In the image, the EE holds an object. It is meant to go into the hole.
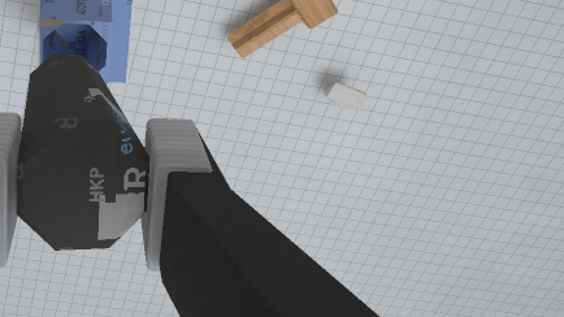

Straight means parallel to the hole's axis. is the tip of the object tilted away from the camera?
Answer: yes
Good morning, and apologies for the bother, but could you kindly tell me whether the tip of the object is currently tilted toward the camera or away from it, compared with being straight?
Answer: Away
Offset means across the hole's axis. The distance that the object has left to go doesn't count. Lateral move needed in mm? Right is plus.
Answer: 2.1 mm
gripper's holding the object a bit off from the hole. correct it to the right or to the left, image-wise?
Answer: to the right
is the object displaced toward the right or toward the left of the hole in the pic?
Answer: toward the left
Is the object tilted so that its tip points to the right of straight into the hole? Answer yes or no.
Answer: no
